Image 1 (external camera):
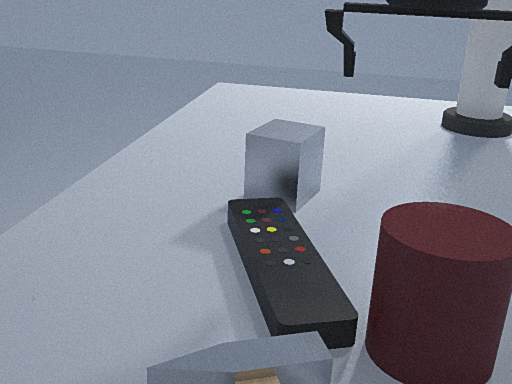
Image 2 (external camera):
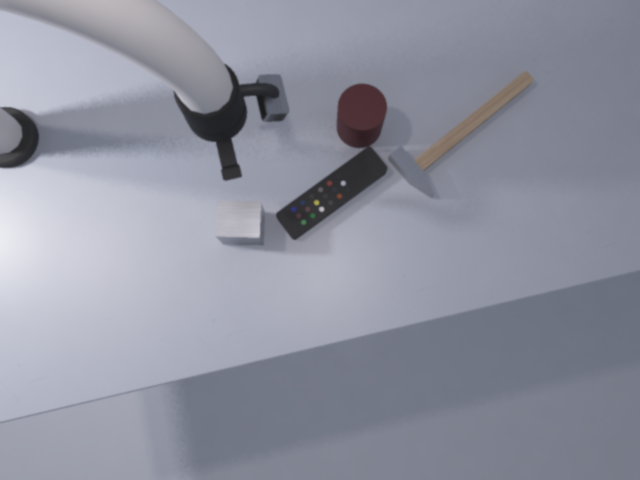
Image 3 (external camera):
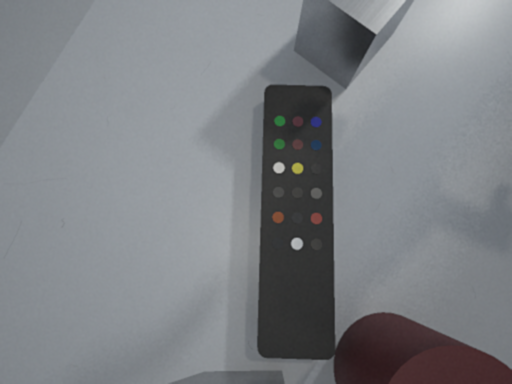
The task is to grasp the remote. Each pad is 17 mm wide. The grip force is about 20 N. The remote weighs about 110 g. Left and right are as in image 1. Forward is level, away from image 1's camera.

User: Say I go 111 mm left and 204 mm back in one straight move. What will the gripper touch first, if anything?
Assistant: Nothing
